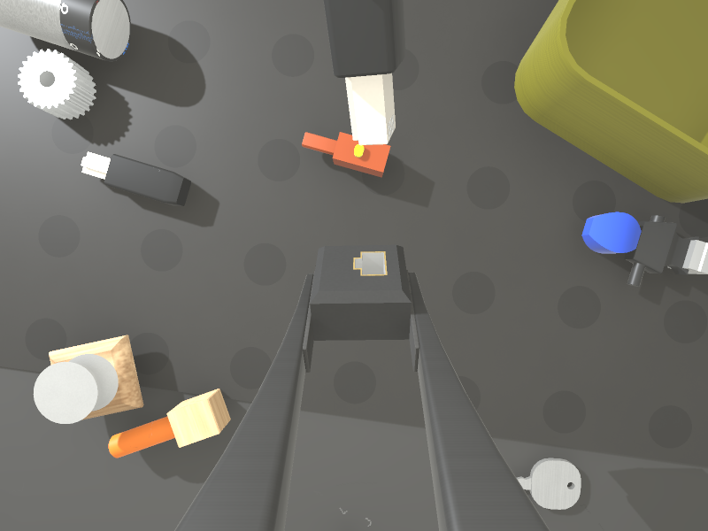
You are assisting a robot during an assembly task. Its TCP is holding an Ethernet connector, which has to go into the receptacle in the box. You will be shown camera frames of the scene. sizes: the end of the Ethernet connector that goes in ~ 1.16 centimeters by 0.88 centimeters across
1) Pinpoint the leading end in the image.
(378, 136)

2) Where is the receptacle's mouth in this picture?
(373, 263)

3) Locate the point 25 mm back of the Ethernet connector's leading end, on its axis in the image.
(366, 14)

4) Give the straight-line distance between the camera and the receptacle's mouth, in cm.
13.0 cm

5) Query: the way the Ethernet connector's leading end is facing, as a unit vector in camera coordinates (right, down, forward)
[0.12, 0.82, 0.56]

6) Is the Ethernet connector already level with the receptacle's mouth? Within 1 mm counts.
no

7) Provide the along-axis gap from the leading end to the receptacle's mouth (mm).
41.4 mm

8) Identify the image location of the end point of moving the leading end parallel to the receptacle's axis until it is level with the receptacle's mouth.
(377, 278)

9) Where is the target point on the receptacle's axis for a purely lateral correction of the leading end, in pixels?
(372, 126)

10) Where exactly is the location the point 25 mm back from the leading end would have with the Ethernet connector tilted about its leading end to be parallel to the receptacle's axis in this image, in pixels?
(378, 13)

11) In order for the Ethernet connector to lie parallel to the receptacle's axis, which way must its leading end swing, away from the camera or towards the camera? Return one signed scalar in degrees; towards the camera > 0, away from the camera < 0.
0

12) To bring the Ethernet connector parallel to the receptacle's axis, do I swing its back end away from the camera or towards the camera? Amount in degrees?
0°

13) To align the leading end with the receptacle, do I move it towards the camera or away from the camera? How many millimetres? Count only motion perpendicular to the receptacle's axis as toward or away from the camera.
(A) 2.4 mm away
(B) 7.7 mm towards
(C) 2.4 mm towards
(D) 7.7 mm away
D

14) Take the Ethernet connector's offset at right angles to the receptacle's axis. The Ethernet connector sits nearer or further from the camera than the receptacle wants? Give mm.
Nearer, 7.7 mm.

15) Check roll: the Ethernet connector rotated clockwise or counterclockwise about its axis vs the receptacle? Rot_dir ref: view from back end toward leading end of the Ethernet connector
clockwise

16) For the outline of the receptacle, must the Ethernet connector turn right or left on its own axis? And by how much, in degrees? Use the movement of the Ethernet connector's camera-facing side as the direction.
right, 13°

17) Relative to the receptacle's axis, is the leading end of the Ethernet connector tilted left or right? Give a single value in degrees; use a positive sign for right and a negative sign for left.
+5
